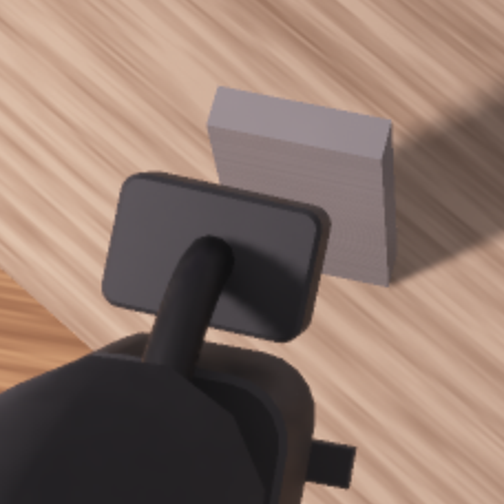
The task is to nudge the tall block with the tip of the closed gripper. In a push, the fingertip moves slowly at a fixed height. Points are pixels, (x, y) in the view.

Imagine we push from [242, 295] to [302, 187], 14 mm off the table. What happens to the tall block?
It slides, and turns clockwise by about 55° (seen from above).
